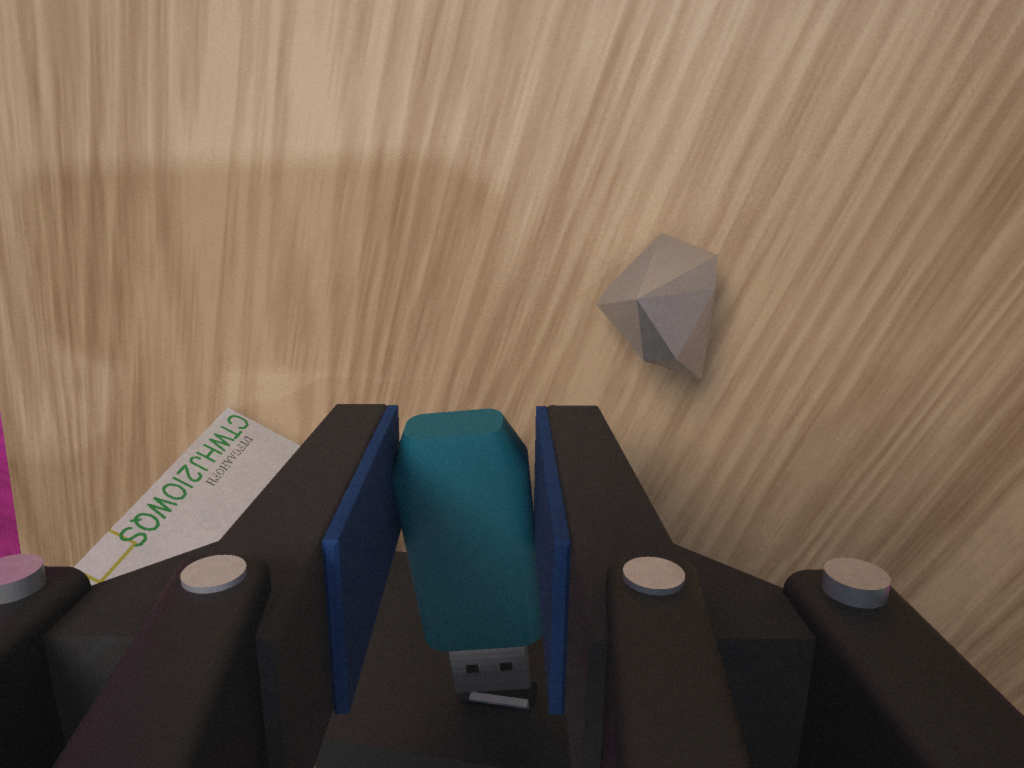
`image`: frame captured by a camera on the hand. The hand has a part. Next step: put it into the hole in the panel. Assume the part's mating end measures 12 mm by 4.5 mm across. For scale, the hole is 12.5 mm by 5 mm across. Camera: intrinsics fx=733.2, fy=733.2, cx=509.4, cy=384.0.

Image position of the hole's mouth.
[499, 691]
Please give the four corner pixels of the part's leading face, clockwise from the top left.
[457, 670], [529, 666], [530, 689], [455, 694]
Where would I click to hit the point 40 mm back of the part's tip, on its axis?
[462, 481]
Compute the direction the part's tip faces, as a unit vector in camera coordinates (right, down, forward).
[0.09, 0.87, 0.49]
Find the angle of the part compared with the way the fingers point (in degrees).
77°
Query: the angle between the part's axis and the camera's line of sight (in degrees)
39°
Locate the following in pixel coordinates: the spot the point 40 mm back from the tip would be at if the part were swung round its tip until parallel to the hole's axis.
[467, 487]
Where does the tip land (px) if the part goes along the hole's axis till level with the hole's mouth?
[494, 689]
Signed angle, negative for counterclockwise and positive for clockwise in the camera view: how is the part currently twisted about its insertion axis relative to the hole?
-12°
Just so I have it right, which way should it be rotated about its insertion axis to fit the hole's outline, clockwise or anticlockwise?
Clockwise
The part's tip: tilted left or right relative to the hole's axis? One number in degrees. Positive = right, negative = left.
1
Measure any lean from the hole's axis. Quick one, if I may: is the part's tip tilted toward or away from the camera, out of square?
Toward
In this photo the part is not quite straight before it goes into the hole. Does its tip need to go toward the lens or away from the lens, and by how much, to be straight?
Away from the lens, 2°
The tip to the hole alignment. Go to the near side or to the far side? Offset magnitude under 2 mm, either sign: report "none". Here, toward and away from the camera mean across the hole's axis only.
none
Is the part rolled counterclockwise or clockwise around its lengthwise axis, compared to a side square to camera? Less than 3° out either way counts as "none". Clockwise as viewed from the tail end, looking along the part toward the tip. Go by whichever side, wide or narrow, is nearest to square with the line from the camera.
Clockwise
